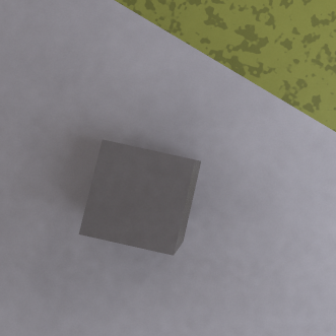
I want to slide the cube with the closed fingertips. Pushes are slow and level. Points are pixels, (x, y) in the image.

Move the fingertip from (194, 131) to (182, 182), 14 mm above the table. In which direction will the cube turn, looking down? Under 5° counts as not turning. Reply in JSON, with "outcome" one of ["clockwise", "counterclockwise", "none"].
{"outcome": "clockwise"}
